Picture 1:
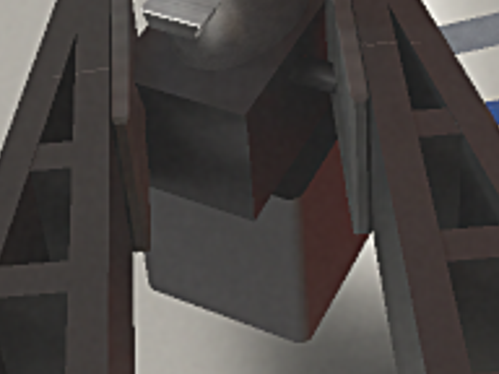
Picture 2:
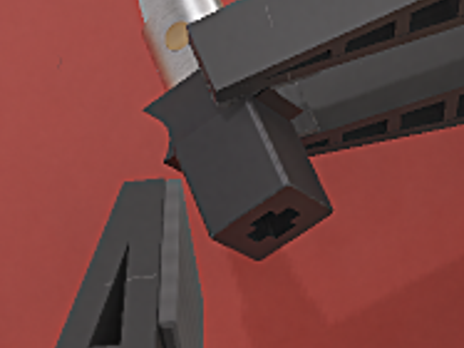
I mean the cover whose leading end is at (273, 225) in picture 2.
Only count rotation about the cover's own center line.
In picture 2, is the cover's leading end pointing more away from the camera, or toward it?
toward

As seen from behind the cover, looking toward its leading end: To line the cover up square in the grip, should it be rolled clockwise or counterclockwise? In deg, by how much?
counterclockwise, 30 degrees

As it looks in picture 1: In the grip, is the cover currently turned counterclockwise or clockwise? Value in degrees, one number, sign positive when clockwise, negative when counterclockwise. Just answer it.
30

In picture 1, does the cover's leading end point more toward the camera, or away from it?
away

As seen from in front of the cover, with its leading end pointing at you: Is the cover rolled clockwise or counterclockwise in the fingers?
counterclockwise
